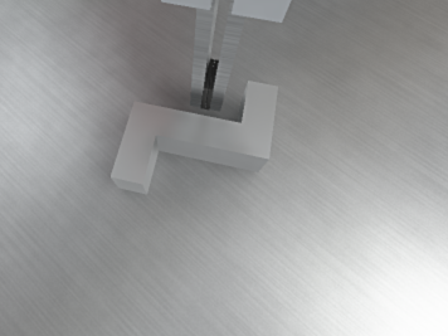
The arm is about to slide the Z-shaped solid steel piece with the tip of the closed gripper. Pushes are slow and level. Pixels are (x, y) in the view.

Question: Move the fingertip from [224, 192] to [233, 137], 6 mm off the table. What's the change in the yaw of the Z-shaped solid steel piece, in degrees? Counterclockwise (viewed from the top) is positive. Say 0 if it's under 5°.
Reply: 28
